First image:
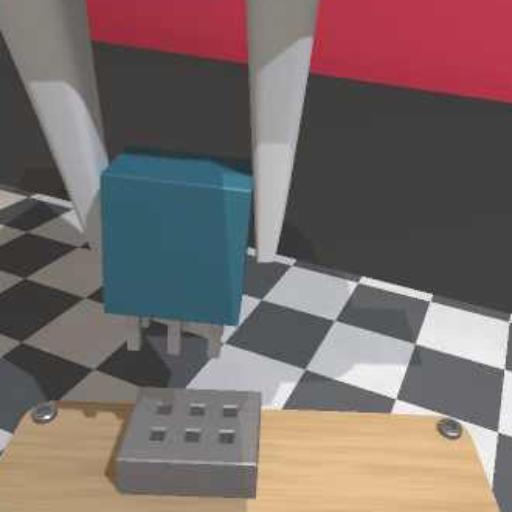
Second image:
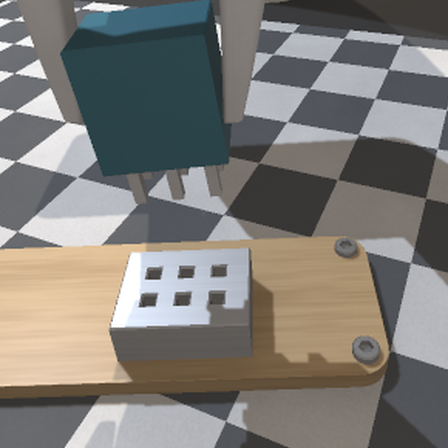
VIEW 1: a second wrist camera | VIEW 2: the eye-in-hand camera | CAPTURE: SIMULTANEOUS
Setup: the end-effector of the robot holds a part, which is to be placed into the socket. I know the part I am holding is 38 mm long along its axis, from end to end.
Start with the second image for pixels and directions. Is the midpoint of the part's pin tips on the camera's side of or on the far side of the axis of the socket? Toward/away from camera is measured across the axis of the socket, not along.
far side
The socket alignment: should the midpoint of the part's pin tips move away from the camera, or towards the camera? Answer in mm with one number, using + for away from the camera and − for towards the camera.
-3.0
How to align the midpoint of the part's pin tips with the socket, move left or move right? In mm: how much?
left, 2.9 mm
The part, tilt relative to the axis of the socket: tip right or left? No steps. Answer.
right
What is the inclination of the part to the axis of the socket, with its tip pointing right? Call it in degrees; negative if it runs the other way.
4
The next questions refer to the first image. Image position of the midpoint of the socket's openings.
(194, 422)
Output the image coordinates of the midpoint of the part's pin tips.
(177, 338)
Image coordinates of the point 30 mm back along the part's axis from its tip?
(183, 207)
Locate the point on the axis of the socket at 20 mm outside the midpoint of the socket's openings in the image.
(191, 356)
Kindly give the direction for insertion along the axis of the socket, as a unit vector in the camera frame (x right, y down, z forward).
[-0.05, 0.88, 0.47]
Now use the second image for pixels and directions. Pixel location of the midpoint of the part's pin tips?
(181, 183)
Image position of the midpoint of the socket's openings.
(184, 284)
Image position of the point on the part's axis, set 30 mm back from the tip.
(150, 62)
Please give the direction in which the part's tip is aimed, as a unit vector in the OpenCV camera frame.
[0.12, 0.84, 0.52]
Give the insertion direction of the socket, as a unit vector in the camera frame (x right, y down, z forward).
[0.05, 0.86, 0.50]
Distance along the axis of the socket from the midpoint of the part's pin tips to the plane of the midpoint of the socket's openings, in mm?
27.6 mm
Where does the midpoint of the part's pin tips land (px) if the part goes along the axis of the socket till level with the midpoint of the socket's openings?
(195, 272)
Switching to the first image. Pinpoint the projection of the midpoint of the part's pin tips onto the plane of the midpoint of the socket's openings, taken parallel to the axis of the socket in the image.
(182, 433)
